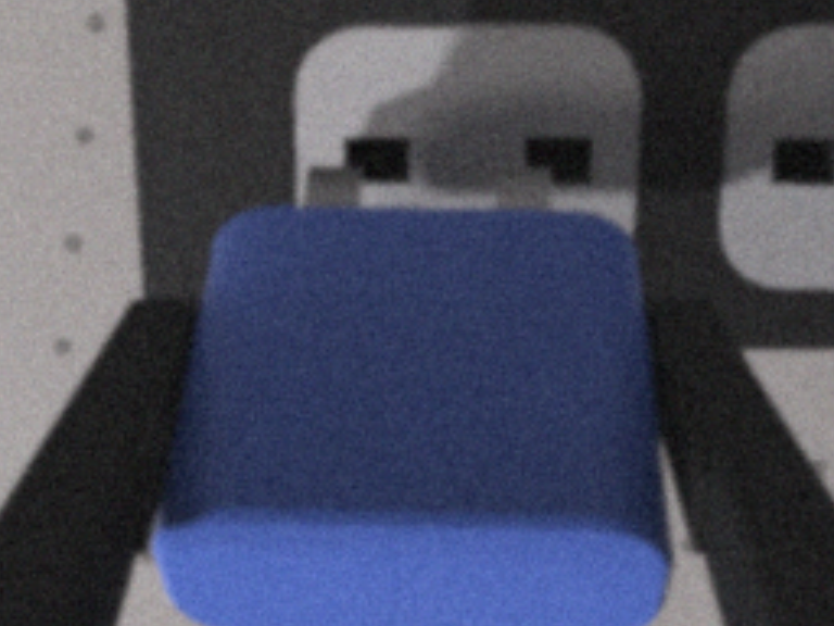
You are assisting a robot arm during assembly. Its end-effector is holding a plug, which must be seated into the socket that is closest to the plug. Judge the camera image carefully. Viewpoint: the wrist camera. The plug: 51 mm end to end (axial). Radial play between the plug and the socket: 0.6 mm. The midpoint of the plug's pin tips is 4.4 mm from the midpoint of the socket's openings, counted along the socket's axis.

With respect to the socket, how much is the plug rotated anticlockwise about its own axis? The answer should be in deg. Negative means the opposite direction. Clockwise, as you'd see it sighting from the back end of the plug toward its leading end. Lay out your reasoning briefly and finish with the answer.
Across its leading end, its midline runs from [309, 174] to [548, 177]
Matched to the socket, that would run from [309, 174] to [548, 177]
So it's rolled about 0°
So: 0
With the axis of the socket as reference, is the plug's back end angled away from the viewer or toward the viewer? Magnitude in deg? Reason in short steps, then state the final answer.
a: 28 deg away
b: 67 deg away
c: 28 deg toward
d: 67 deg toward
If it were straight, the plug would be seen about 17° from end-on
It's seen about 45° from end-on
Its back end leans 45 - 17 = 28° away from the viewer, so its leading end points toward the viewer
So: a
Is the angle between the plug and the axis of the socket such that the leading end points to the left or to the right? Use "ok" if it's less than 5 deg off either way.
ok
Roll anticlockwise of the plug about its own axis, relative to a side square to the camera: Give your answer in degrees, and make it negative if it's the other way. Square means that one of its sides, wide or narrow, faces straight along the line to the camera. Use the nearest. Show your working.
Across its leading end, its midline runs from [309, 174] to [548, 177]
Square to the camera, that would run from [309, 171] to [548, 180]
So it's rolled about 2° anticlockwise
So: 2
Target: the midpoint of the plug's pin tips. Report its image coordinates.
[428, 176]
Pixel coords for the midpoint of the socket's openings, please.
[467, 161]
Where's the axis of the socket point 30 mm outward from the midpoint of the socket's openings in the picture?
[474, 244]
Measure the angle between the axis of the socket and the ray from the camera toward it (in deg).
16 deg
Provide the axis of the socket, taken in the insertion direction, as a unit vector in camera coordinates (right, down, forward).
[0.02, -0.25, 0.97]
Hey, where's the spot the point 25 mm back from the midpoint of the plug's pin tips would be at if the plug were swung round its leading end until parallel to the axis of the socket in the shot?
[426, 248]
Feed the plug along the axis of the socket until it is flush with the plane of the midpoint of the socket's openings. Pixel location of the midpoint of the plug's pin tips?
[429, 165]
